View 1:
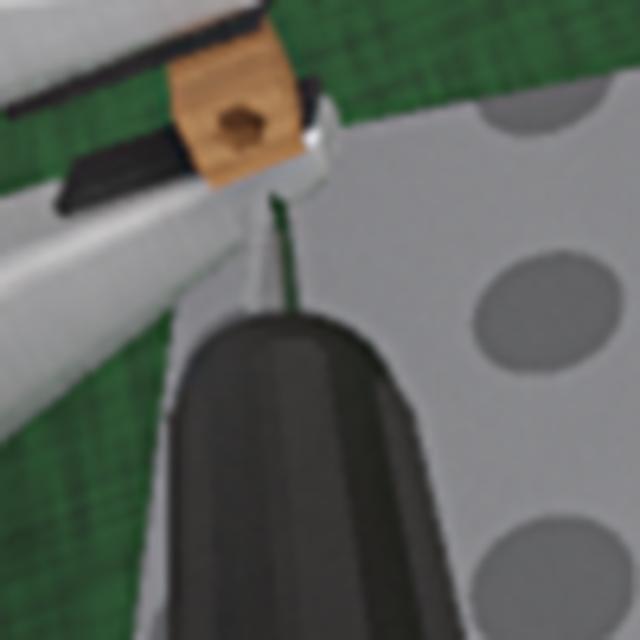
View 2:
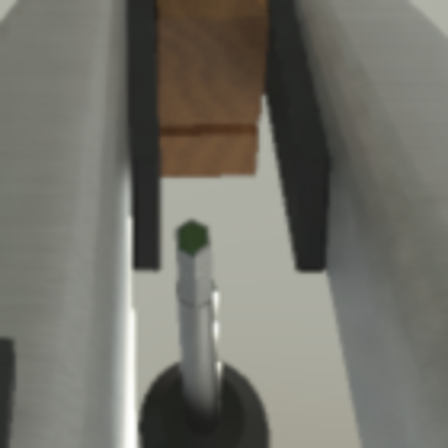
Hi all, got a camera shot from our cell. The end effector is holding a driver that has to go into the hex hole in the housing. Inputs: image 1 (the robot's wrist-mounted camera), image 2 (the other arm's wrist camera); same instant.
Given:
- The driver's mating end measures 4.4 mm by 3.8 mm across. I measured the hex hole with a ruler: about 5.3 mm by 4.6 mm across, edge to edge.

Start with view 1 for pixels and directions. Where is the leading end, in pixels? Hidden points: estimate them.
[264, 211]
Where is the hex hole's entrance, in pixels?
[240, 130]
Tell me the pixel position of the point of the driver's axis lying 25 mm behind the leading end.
[276, 323]
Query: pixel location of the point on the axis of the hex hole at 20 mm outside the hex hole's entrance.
[251, 213]
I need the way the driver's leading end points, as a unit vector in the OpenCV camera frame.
[0.01, -0.32, 0.95]
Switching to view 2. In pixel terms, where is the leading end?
[192, 236]
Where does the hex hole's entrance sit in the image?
[200, 128]
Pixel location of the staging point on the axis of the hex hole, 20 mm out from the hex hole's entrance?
[195, 246]
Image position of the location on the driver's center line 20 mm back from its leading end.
[198, 335]
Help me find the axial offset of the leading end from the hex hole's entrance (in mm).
20.1
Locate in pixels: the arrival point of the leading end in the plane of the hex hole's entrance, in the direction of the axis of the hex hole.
[197, 118]
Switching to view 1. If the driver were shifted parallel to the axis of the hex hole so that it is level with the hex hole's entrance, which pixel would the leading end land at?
[252, 127]
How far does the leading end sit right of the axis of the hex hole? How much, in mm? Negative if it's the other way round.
1.2
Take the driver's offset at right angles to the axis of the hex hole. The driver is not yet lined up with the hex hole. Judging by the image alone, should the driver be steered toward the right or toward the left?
Toward the left
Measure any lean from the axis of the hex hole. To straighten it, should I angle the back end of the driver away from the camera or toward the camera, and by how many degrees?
Away from the camera, 3.1 degrees
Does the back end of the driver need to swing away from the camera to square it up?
Yes
